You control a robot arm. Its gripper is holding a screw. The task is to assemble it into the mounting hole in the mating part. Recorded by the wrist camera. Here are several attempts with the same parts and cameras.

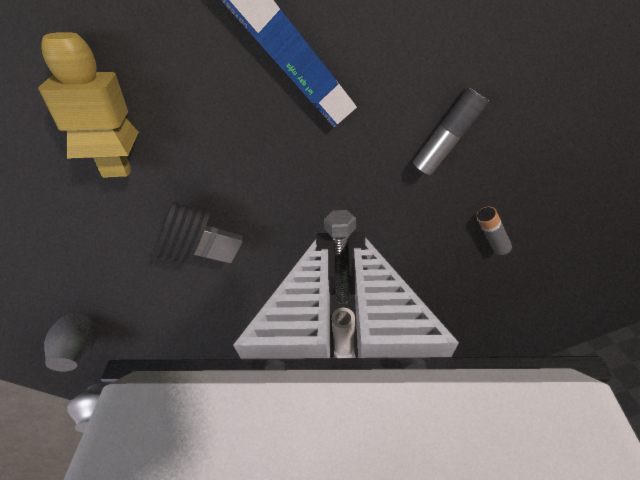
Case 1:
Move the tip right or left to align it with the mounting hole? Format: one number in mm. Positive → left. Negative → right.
0.2

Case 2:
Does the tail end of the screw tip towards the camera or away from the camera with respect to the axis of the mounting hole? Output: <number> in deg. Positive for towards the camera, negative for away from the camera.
-8.4
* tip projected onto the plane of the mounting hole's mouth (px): [343, 309]
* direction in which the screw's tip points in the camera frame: [0.07, 0.77, 0.63]

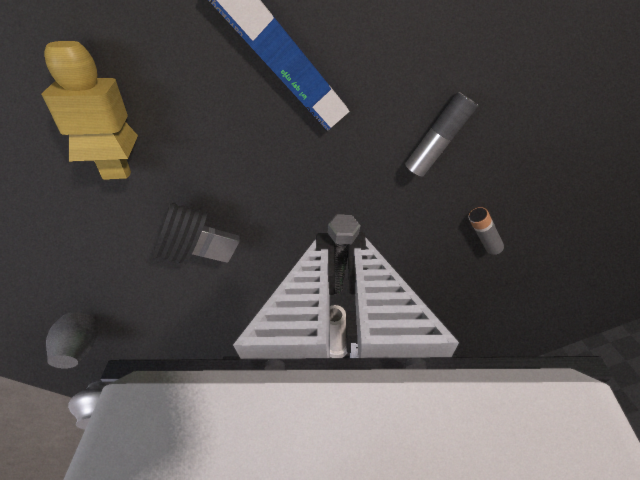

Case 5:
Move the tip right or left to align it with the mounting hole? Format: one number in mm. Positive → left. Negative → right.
1.0

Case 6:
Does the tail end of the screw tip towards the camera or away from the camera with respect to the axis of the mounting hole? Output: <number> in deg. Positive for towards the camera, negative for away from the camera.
3.2
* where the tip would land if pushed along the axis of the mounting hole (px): [336, 303]
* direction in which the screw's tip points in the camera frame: [-0.04, 0.63, 0.77]

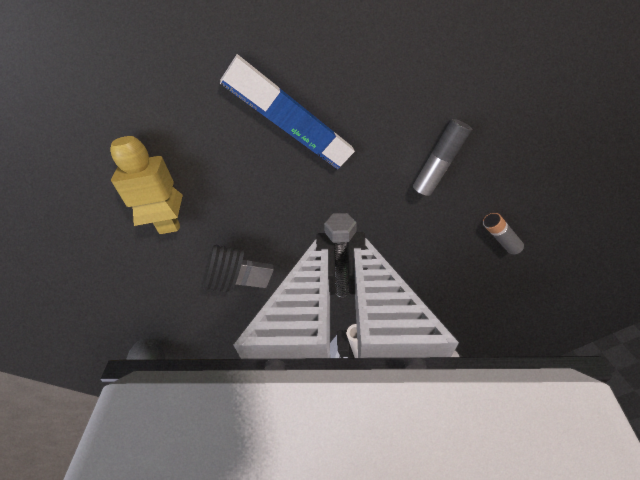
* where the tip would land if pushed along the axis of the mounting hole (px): [356, 338]
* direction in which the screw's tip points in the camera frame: [0.06, 0.67, 0.74]

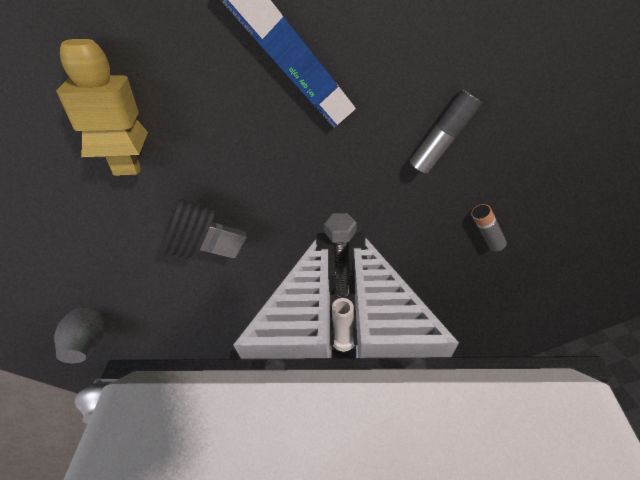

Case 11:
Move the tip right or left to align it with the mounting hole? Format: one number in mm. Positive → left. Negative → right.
0.0

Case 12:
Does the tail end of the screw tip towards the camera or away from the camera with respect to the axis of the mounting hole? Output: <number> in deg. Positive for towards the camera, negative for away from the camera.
0.0
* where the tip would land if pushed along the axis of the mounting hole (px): [342, 307]
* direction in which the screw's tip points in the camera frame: [0.06, 0.67, 0.74]

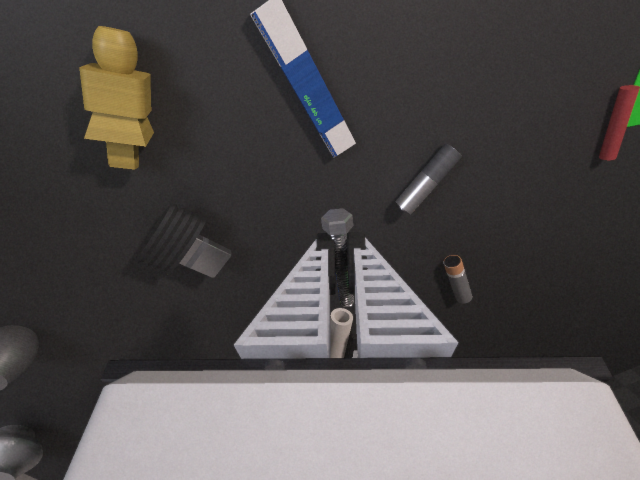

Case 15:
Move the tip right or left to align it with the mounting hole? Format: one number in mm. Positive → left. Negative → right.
0.8
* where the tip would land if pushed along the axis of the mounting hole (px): [342, 322]
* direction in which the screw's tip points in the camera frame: [0.13, 0.81, 0.57]
